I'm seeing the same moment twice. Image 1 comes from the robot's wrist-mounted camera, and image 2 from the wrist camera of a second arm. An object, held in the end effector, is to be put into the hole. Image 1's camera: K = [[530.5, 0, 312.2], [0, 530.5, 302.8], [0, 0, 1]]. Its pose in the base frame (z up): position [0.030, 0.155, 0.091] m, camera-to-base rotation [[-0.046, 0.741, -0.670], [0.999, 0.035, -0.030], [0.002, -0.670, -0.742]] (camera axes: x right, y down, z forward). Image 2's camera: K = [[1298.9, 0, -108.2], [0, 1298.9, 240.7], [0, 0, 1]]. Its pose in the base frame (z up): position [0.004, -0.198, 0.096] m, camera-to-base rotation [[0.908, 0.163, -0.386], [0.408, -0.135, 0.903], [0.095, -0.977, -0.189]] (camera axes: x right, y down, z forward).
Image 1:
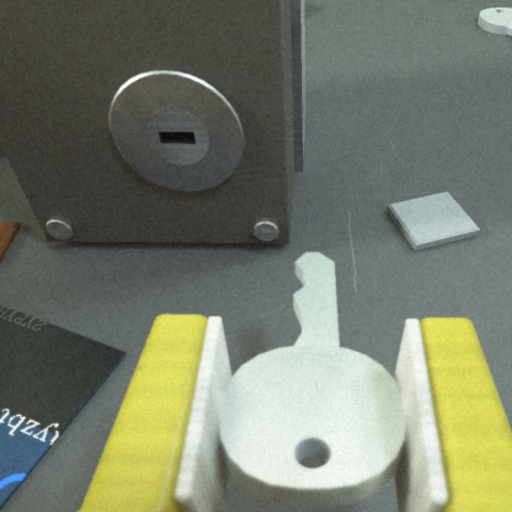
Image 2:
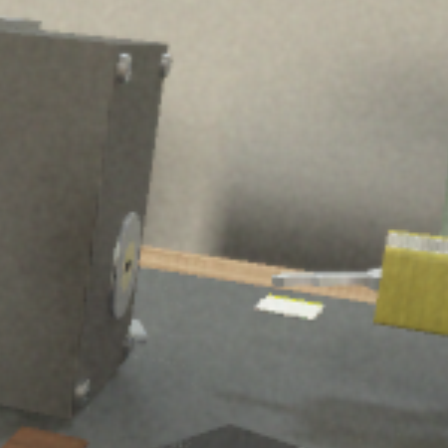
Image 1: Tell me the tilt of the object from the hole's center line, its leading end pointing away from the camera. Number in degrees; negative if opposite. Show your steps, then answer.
If it were straight, the object would be seen about 43° from end-on
It's seen about 33° from end-on
Its rear end leans 43 - 33 = 10° closer to the camera, so its leading end points farther from the camera
=> 10

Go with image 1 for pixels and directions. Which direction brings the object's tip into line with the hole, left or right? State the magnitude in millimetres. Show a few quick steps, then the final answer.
Leading end at [312, 258], hole at [177, 137]
Gap along the axis ≈ 33.2 mm
Pushed straight in, it lands at [314, 150]
Its miss has a component of 137.3 px right
Scale that way ≈ 4.86 px/mm
Offset = 137.3 / 4.86 = 28.3 mm
=> Left, 28.3 mm

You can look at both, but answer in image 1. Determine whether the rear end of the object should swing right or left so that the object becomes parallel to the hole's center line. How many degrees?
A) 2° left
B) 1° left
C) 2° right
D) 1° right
C

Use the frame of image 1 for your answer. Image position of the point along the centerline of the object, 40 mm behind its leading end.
[312, 457]

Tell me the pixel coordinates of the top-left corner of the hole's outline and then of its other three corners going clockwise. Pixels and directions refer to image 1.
[158, 131], [193, 131], [196, 143], [161, 143]

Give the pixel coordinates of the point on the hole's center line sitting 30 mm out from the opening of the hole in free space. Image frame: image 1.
[145, 232]

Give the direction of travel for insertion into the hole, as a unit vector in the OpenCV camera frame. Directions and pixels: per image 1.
[0.01, -0.74, 0.67]

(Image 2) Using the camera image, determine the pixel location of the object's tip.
[272, 280]

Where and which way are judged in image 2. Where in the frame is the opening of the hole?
[127, 266]

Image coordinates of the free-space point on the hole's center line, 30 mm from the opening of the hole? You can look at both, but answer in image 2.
[248, 286]

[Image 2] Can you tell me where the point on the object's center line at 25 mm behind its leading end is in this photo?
[373, 279]

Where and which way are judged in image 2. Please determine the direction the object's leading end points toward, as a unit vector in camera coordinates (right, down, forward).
[-0.93, 0.02, 0.37]

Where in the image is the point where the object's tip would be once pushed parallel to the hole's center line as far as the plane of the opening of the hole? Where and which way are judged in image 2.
[148, 259]
